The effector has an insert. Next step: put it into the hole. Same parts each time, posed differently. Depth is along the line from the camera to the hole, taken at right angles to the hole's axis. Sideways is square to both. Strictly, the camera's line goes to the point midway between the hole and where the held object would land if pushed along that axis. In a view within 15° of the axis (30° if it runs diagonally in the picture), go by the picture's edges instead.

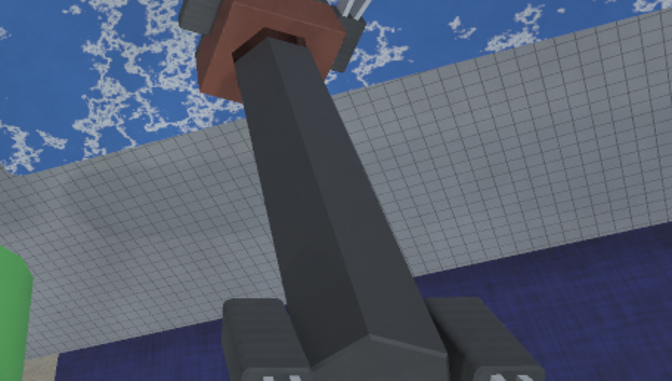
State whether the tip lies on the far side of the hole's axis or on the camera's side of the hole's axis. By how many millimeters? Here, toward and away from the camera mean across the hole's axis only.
0 mm

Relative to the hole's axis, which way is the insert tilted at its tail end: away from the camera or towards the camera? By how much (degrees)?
0°

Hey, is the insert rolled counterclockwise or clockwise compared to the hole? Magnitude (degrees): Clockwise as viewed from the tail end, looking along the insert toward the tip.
0°

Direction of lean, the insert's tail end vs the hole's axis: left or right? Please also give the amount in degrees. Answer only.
0°

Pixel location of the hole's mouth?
(271, 64)

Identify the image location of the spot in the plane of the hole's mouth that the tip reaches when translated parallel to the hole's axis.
(271, 64)

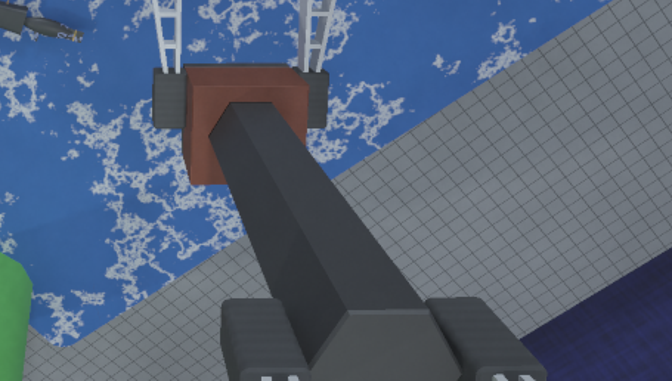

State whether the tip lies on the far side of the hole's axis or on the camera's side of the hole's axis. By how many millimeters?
0 mm

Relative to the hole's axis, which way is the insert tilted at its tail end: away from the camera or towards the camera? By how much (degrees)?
0°

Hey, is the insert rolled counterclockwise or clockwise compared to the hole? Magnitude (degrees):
0°

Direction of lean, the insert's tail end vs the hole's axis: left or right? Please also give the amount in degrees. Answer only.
0°

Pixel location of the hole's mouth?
(249, 136)

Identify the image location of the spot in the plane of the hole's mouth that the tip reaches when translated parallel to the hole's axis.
(249, 136)

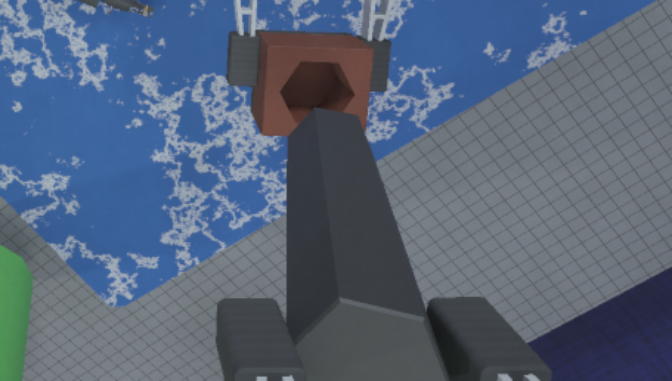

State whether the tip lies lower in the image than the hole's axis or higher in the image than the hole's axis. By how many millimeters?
8 mm lower

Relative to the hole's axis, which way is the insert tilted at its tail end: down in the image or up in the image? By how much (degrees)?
1° up

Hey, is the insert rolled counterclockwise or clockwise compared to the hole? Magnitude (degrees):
5° clockwise

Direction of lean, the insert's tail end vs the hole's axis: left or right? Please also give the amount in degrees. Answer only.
11° left

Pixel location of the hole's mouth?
(317, 93)

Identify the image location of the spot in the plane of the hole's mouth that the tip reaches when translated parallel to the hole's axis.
(308, 115)

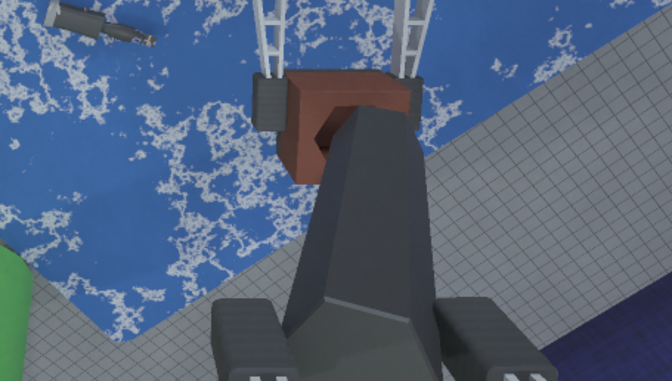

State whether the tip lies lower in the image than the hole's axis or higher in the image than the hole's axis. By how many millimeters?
6 mm higher

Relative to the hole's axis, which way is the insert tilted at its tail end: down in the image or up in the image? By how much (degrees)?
0°

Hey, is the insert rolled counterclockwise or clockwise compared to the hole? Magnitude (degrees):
3° clockwise

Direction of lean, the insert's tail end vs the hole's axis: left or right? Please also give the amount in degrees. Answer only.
23° left

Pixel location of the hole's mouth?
(353, 138)

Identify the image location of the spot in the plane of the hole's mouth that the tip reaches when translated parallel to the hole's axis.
(356, 122)

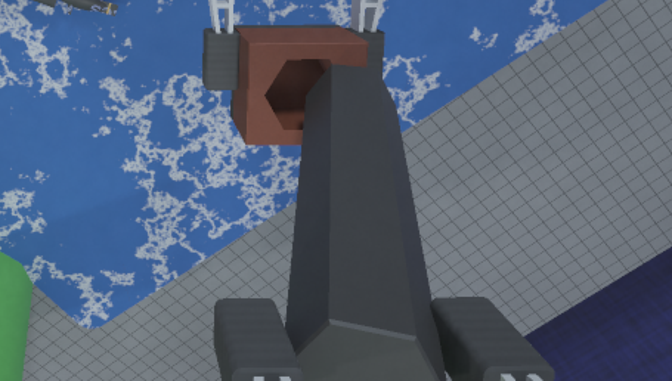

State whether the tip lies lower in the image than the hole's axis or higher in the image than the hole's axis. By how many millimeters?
0 mm

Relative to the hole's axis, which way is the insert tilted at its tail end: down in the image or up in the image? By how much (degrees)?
9° down

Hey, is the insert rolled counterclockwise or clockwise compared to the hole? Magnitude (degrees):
1° clockwise

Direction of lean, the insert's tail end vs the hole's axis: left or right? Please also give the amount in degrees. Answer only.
17° left

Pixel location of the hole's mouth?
(306, 95)

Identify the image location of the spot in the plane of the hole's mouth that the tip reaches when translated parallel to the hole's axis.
(346, 95)

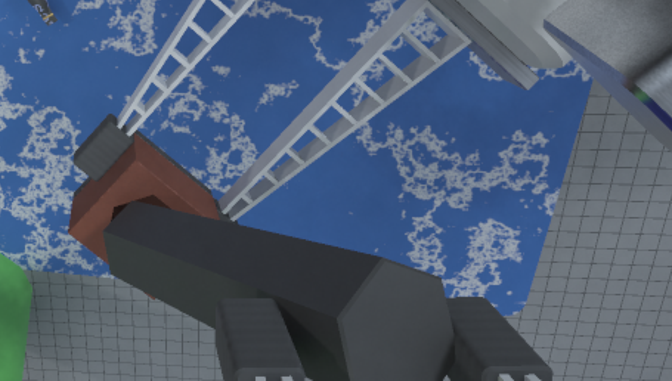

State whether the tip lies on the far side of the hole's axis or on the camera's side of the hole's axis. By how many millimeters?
0 mm

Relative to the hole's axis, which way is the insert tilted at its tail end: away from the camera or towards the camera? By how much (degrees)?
20° towards

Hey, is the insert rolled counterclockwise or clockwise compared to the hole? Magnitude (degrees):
18° counterclockwise

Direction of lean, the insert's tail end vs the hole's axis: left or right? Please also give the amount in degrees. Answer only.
23° right

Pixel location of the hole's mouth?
(145, 232)

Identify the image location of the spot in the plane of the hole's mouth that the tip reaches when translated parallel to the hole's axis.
(138, 232)
